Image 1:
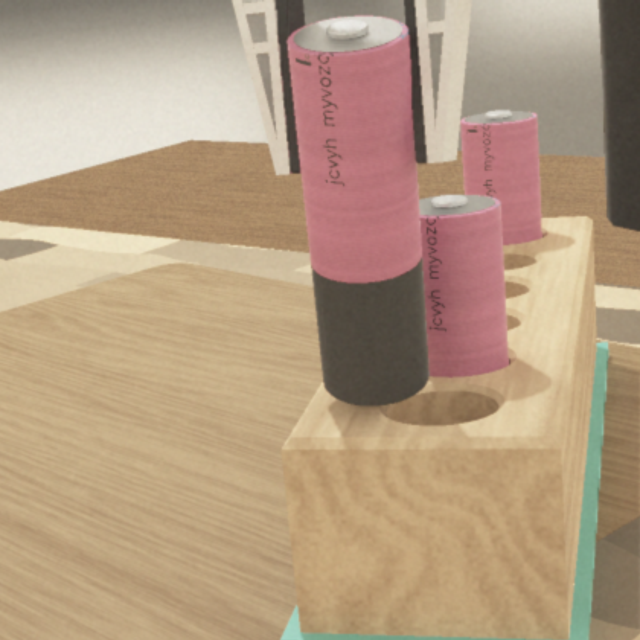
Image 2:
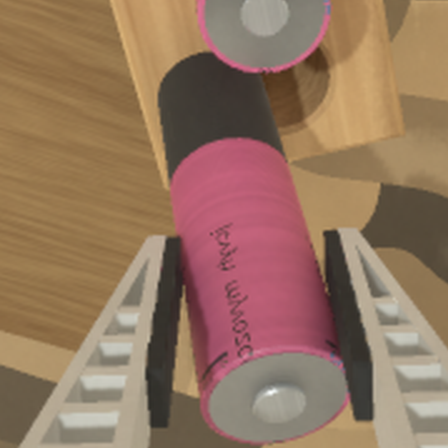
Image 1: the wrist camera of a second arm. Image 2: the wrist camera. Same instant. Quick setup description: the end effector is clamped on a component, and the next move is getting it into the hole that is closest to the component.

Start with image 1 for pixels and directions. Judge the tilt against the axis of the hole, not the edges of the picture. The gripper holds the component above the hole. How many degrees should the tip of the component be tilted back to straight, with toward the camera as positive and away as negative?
+12°
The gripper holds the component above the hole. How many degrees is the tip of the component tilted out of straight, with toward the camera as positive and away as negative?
-12°
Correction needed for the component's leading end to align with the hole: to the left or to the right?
right
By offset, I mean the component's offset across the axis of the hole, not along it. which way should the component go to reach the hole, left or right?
right
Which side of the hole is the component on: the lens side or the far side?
the far side
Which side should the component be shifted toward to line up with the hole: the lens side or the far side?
the lens side
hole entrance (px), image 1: [442, 403]
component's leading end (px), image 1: [376, 379]
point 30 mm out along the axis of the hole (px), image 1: [432, 253]
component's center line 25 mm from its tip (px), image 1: [366, 266]
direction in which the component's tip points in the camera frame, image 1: [0.10, 0.86, 0.50]
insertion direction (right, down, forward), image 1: [0.09, 0.95, 0.31]
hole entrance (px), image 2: [276, 82]
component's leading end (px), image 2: [210, 94]
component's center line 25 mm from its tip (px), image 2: [229, 178]
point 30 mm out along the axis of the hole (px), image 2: [295, 153]
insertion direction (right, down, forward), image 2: [-0.03, -0.39, 0.92]
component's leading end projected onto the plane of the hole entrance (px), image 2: [209, 85]
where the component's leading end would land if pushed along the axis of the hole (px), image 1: [377, 399]
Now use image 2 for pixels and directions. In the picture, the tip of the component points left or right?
left
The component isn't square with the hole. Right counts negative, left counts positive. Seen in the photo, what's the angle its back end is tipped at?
-3°
